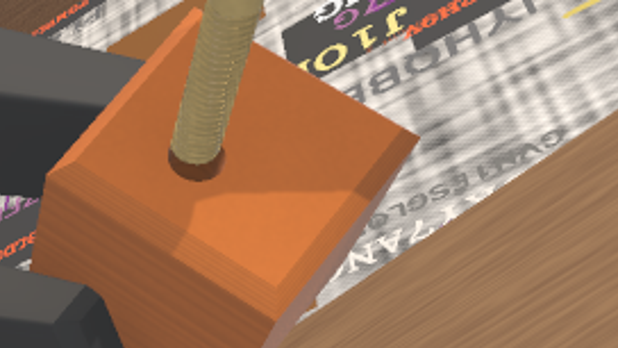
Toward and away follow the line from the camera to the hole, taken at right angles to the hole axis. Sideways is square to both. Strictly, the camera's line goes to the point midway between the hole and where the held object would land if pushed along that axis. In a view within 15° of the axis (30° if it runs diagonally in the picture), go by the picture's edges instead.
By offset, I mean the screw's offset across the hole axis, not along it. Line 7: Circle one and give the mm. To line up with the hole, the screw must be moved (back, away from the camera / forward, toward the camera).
Forward, toward the camera, 0.9 mm
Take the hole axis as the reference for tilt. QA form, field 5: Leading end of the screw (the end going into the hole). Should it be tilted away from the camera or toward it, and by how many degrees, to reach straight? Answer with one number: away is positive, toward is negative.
4°
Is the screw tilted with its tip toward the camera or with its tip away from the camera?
It's tilted 4° with its tip toward the camera.
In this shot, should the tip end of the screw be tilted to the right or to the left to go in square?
It should be tilted to the left.
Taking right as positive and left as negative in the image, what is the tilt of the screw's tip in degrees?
3°
